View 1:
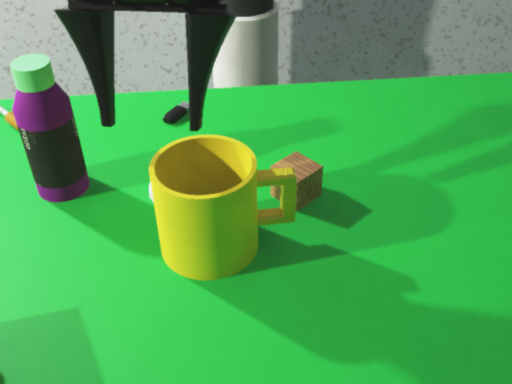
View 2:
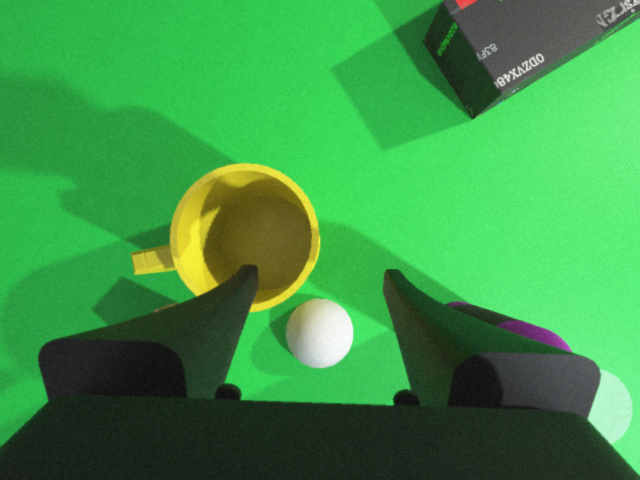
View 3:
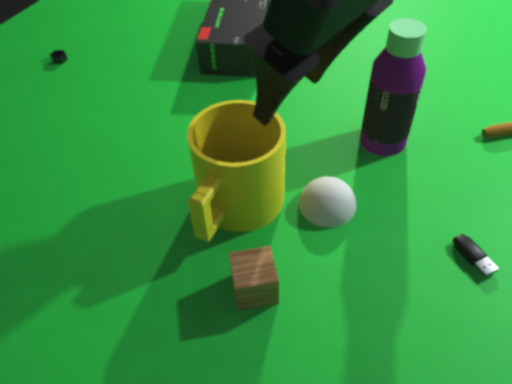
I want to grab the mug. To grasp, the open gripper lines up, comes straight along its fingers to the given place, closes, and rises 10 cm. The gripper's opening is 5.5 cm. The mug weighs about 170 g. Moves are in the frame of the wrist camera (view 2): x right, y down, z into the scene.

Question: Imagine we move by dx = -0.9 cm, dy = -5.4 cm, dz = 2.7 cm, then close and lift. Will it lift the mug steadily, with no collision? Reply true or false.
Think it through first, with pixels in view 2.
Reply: Open fingertips: (250, 168) and (356, 171)
Their height above the table: 6.7 cm
Way in: a finger hits the mug at (235, 171).
Answer: false

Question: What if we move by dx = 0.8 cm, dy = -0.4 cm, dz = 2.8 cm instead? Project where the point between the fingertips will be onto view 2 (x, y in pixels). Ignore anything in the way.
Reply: (336, 264)

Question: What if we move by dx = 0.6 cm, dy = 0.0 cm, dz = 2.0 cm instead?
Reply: (333, 274)

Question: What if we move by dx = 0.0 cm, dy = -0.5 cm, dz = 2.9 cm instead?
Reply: (321, 263)

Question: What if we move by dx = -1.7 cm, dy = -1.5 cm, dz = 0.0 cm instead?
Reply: (282, 245)

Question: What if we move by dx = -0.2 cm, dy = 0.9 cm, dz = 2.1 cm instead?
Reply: (315, 292)

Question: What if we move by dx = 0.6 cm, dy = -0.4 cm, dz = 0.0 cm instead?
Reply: (335, 270)

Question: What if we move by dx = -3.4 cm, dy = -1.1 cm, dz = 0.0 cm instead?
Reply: (242, 255)

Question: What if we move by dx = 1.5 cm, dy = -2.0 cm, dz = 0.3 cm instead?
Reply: (354, 232)
